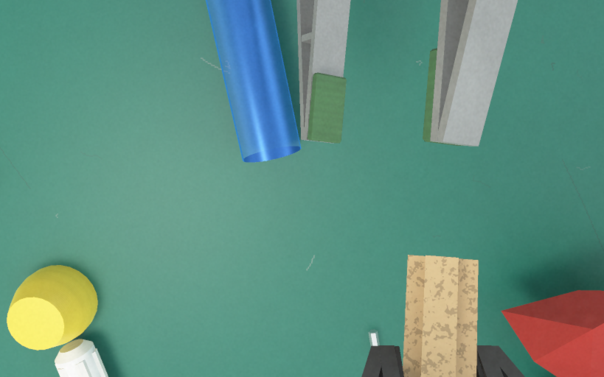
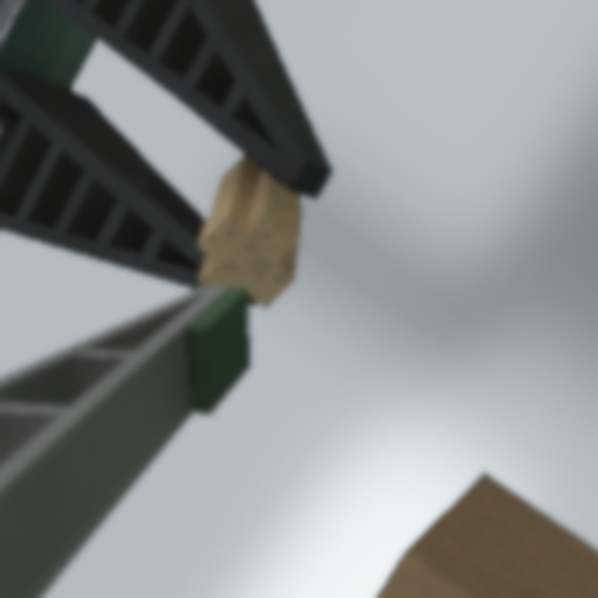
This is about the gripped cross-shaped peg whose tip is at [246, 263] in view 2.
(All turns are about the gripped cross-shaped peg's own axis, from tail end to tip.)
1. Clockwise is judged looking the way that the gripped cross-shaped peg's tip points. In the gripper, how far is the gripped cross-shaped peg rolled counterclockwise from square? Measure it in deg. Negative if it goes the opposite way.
15
